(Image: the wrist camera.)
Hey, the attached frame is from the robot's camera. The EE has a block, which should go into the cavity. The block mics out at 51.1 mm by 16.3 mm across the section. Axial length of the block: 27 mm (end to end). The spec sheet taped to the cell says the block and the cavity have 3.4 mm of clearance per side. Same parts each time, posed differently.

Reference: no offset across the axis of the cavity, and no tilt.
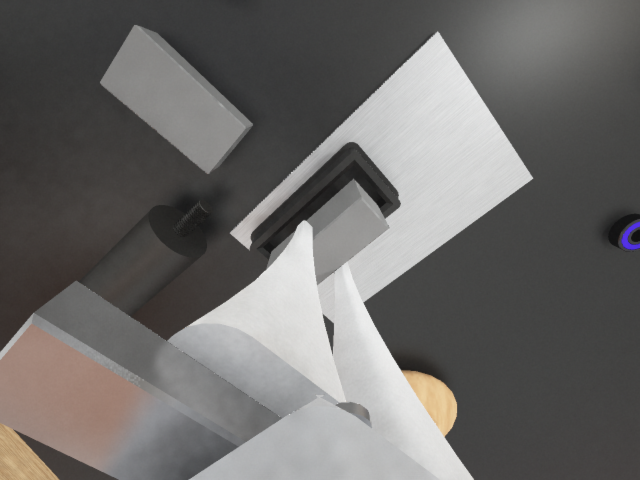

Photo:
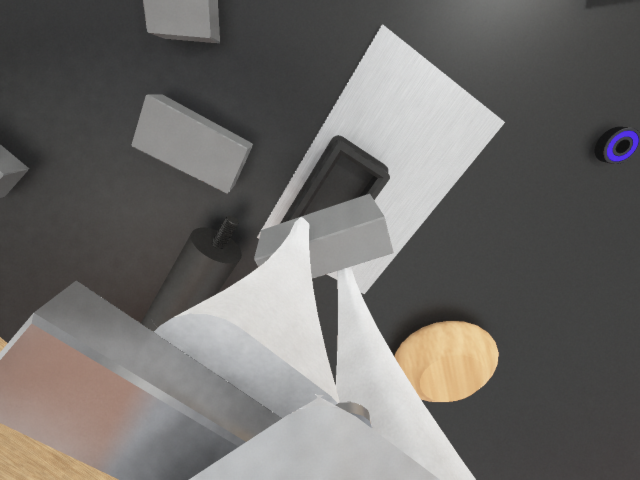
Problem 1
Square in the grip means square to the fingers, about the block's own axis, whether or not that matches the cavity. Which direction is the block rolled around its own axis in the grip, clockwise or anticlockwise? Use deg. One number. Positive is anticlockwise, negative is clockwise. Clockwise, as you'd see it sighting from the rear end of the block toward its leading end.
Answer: -24.5

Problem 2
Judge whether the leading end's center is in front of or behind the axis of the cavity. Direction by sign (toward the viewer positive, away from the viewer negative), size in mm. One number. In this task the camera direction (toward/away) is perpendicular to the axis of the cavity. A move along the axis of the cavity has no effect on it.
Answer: 4

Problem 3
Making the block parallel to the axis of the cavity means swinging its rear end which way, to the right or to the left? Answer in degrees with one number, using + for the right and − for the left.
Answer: -2.3
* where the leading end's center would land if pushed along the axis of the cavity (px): (319, 206)
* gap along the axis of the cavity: 28 mm

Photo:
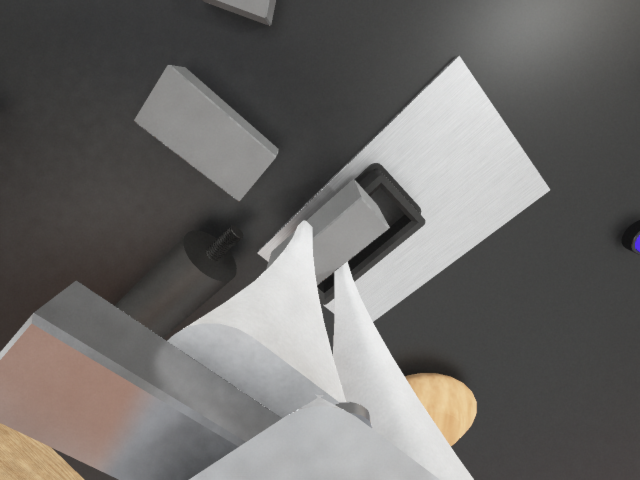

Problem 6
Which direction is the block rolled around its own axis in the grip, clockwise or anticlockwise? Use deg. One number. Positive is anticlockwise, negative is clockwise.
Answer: 0.0

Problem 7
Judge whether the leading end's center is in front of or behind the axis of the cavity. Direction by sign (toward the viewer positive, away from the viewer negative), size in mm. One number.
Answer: 13

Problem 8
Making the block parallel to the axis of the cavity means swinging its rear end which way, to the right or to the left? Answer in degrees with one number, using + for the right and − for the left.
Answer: 1.0
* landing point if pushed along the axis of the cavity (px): (322, 226)
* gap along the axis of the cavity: 2 mm

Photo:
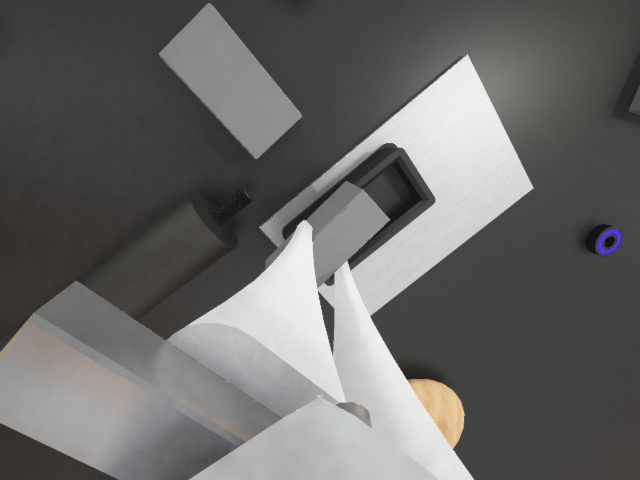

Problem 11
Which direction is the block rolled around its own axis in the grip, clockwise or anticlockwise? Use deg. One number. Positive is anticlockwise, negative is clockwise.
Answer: 0.1

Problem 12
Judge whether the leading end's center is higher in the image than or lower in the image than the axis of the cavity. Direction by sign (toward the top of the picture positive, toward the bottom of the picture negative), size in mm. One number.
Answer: -4

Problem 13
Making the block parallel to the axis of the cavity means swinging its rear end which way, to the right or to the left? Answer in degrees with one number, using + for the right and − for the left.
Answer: 0.2
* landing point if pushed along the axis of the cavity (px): (316, 231)
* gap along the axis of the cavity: 2 mm

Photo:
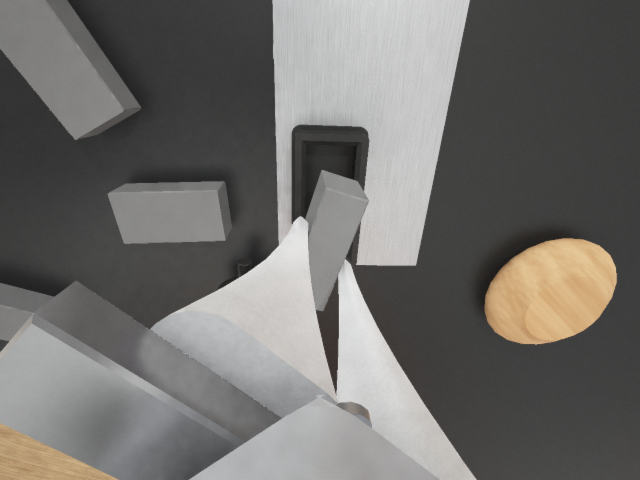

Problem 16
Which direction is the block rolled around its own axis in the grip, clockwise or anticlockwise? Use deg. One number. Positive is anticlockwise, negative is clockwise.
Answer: 28.6

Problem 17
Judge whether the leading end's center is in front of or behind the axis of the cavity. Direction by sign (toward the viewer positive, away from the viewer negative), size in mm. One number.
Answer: -5

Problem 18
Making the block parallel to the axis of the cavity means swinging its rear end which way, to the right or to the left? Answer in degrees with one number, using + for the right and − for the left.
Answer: -0.5
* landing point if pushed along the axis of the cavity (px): (319, 217)
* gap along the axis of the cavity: 12 mm

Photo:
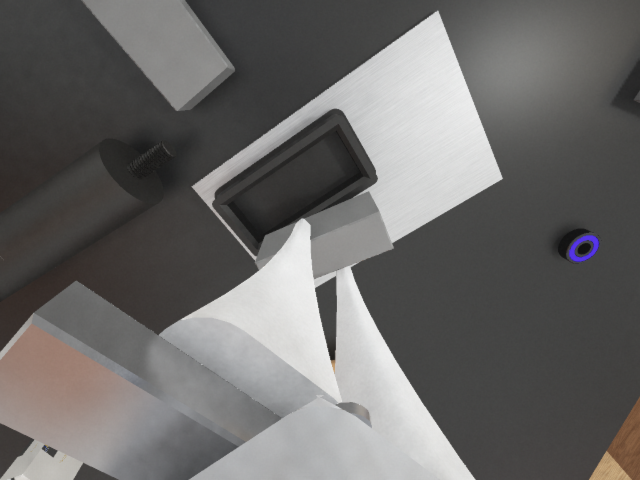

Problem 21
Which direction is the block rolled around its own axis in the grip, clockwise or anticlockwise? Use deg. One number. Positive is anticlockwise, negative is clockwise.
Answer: -18.8

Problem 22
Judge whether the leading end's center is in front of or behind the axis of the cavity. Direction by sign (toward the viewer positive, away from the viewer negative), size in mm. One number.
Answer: -18

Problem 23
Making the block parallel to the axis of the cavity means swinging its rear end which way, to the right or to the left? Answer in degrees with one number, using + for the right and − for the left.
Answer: 3.2
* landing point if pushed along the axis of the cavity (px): (322, 227)
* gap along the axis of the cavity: 2 mm

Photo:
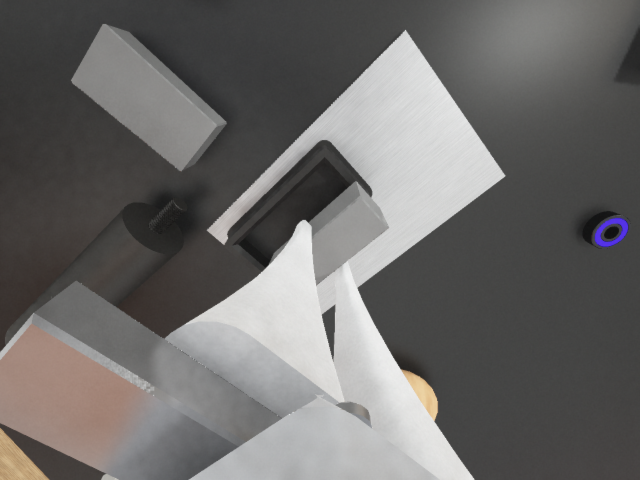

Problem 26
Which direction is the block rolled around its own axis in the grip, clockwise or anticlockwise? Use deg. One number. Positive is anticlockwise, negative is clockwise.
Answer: 0.0

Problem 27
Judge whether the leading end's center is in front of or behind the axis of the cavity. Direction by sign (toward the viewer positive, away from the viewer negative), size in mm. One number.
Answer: -1

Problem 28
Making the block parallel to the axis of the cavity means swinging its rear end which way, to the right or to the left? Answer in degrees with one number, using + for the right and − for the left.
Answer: 3.2
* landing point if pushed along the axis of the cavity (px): (324, 227)
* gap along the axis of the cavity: 4 mm
